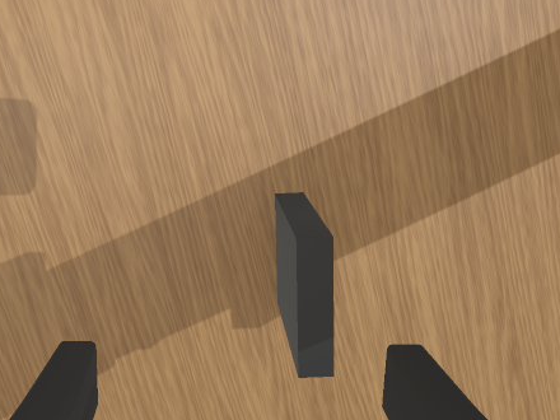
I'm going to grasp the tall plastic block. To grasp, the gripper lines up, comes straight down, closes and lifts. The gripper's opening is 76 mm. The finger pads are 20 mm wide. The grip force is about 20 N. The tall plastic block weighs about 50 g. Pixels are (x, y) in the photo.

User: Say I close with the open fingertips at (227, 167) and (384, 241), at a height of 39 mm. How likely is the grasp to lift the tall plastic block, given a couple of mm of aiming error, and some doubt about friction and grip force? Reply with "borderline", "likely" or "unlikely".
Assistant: unlikely
